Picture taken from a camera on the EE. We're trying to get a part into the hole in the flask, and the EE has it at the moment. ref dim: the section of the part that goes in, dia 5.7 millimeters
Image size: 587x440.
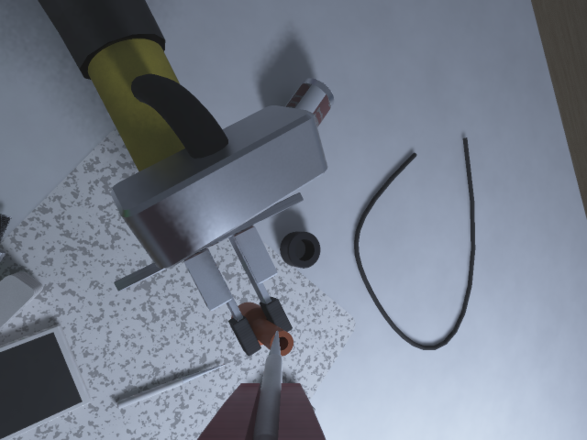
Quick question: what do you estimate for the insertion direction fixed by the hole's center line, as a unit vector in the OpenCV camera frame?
[-0.34, 0.07, 0.94]

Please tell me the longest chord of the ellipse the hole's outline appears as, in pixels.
14

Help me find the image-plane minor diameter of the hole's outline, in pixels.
12

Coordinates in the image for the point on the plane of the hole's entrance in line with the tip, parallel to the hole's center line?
(272, 329)

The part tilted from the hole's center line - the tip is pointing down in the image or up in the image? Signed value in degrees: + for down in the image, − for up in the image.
-4.1

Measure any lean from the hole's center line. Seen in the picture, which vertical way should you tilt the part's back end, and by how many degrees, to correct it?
Up, 4.1°

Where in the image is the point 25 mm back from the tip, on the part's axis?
(275, 348)

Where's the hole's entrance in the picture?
(282, 343)

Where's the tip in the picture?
(277, 331)

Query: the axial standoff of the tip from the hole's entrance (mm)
6.9

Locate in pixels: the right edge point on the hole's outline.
(288, 343)

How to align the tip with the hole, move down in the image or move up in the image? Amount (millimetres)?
7.8 mm down

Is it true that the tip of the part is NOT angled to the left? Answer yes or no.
yes

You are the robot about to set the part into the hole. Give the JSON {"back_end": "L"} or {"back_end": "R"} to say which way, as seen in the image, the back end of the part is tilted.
{"back_end": "L"}

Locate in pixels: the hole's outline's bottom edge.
(282, 350)
